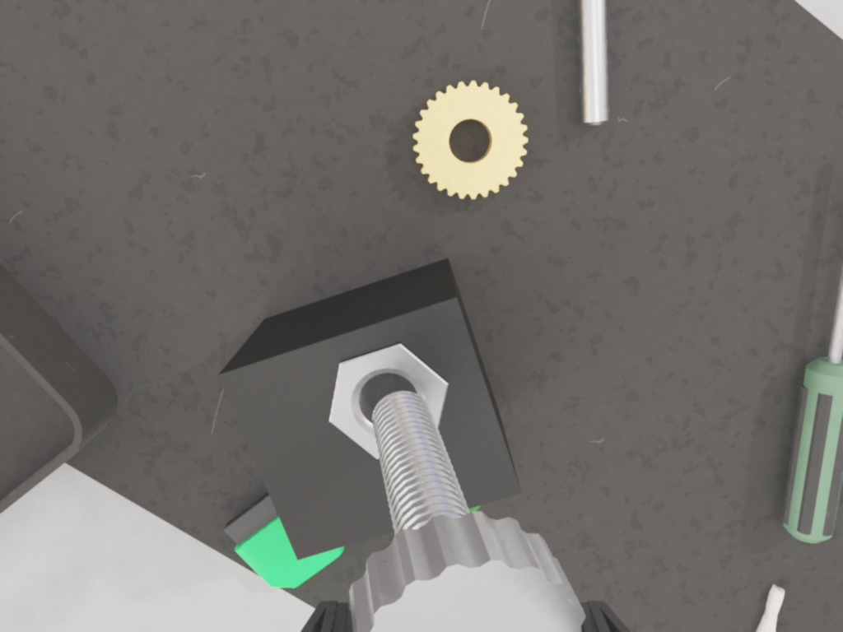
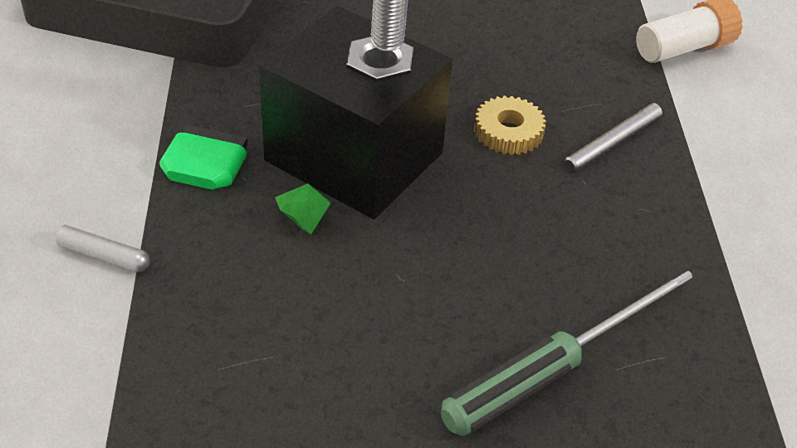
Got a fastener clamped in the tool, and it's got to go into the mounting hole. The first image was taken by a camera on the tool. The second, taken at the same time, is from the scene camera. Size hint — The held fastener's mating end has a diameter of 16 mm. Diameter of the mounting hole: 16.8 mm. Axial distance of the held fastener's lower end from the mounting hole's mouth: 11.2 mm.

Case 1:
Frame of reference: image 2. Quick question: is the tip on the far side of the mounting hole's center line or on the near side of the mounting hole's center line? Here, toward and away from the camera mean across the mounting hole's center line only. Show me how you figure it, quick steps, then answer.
Image 2: tip at (387, 39), mounting hole at (380, 54)
Image 1: tip at (401, 416), mounting hole at (388, 403)
Let g be the gap along the axis, d the offset away from image 2's camera, and s the offset to the right in image 2
s ≈ 3.0 mm
In image 2 it looks 7.3 mm out along the axis: 0.79 g + 0.61 d = 7.3
In image 1 it looks 3.8 mm across the axis (right is positive): -0.86 d + 0.51 s = 3.8
Solving: g = 11.3 mm, d = -2.6 mm
Answer: Near side
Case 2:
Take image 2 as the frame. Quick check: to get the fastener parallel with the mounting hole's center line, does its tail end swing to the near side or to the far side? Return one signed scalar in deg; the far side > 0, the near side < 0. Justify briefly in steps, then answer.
If it were straight, the fastener would be seen about 53° from end-on
It's seen about 42° from end-on
Its tail end leans 53 - 42 = 11° to the near side, so its tip points to the far side
Answer: 11
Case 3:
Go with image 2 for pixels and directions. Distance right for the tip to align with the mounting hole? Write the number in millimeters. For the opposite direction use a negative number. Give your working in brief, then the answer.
Tip at (387, 39), mounting hole at (380, 54)
Gap along the axis ≈ 11.2 mm
Pushed straight in, it lands at (386, 58)
Its miss has a component of 6.2 px right
Scale that way ≈ 2.09 px/mm
Offset = 6.2 / 2.09 = 3.0 mm
Answer: -3.0
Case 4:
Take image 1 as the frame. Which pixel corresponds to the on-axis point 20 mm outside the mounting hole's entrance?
(384, 432)
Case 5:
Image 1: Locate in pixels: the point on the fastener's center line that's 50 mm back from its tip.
(435, 535)
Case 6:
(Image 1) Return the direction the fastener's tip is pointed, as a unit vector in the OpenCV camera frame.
[-0.16, -0.34, 0.93]
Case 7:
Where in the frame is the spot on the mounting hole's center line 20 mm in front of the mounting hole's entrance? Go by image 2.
(381, 20)
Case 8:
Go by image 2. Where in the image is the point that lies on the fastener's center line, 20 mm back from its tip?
(389, 9)
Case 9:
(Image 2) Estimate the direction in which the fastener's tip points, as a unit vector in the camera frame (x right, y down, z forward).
[-0.07, 0.54, 0.84]
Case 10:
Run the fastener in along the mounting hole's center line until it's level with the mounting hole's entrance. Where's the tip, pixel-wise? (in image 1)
(402, 401)
